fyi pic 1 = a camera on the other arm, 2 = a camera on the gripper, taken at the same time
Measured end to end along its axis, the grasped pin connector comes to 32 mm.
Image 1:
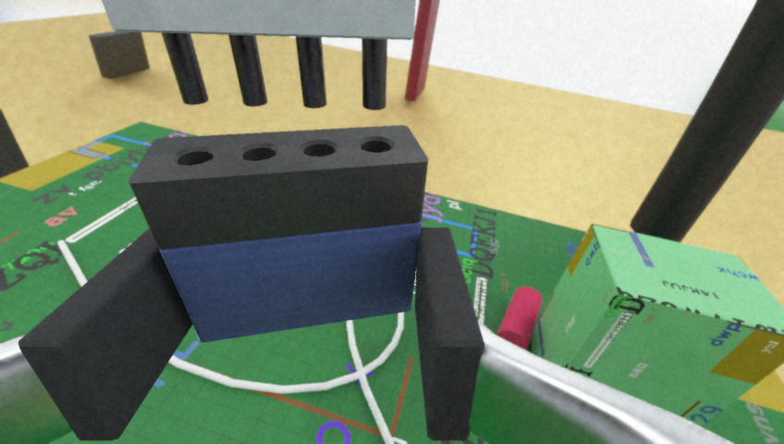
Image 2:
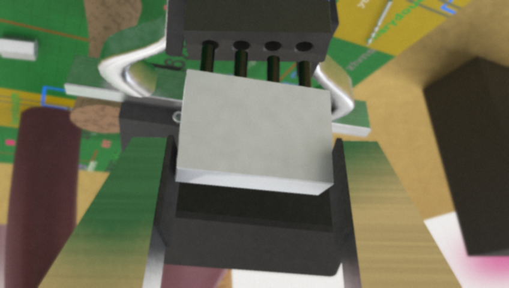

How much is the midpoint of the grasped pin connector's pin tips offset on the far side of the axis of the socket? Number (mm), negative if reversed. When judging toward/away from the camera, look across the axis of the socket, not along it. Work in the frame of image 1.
+3.4
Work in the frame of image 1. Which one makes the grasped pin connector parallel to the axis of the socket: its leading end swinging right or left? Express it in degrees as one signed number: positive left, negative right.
+0.8
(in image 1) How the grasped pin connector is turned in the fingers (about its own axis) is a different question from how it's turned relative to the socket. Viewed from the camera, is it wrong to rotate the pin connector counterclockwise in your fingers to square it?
No
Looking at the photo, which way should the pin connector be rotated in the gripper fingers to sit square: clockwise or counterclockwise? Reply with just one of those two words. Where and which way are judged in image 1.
counterclockwise
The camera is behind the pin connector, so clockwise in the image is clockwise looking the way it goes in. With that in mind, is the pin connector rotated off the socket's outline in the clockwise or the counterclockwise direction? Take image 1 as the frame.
It's rotated off in the clockwise direction.
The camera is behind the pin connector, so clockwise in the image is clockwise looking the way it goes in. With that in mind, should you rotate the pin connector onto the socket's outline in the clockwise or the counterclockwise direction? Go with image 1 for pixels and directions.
Rotate it in the counterclockwise direction.
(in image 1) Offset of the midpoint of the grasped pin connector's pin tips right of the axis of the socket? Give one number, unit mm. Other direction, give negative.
+0.3
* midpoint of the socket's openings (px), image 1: (289, 149)
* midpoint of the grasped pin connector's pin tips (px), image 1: (285, 103)
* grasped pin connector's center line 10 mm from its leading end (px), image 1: (273, 19)
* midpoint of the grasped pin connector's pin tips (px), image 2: (257, 56)
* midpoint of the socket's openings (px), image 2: (257, 47)
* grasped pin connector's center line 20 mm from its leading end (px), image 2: (255, 131)
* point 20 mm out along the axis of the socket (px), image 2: (256, 117)
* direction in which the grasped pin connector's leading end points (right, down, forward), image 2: [0.03, -0.92, 0.38]
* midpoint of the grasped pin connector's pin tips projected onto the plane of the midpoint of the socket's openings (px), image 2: (257, 38)
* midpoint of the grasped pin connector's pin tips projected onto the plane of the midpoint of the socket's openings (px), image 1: (290, 138)
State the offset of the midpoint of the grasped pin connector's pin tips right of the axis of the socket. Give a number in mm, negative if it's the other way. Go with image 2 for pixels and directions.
+0.2
